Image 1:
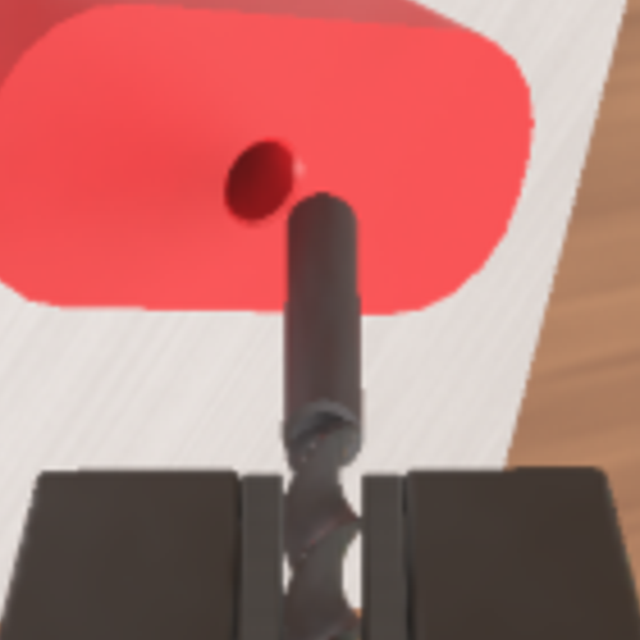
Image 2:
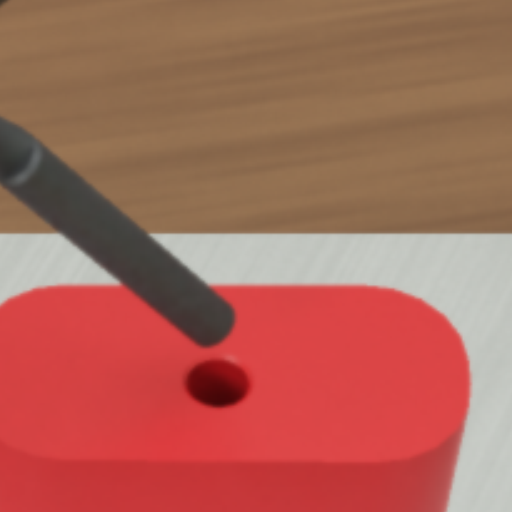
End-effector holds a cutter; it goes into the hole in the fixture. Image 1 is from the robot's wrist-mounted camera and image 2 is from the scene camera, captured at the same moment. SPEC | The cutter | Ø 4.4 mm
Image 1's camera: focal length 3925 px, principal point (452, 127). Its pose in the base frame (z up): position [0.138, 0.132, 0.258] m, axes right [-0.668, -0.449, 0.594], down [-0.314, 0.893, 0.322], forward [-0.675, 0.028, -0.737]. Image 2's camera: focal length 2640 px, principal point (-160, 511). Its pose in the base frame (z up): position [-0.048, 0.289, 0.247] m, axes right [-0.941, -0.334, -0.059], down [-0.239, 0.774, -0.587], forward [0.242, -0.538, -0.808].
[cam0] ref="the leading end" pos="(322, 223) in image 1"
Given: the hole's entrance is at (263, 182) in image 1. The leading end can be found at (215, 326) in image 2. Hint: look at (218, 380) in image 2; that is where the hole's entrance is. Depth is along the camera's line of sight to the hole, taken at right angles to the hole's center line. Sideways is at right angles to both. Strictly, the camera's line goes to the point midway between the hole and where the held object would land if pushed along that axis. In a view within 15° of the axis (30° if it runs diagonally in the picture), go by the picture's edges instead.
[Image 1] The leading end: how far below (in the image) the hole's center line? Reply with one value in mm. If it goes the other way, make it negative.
0.3
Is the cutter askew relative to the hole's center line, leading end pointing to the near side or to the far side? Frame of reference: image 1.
far side
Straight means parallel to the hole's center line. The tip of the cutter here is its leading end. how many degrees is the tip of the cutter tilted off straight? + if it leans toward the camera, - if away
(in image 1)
-29.1°
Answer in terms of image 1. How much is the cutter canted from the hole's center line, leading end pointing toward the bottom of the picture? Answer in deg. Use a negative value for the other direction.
-19.7
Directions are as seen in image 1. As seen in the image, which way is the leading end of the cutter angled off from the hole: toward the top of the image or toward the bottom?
top
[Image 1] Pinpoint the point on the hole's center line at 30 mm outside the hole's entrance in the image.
(556, 356)
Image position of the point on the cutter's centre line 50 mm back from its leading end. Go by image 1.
(323, 619)
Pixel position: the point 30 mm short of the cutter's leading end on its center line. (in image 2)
(14, 158)
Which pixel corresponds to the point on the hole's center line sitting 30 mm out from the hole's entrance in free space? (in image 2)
(240, 135)
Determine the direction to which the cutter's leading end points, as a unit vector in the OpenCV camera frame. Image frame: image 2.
[0.61, 0.37, 0.70]
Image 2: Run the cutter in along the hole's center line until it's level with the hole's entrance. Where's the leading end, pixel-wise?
(210, 381)
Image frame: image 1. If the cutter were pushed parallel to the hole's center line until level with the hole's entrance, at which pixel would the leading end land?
(255, 183)
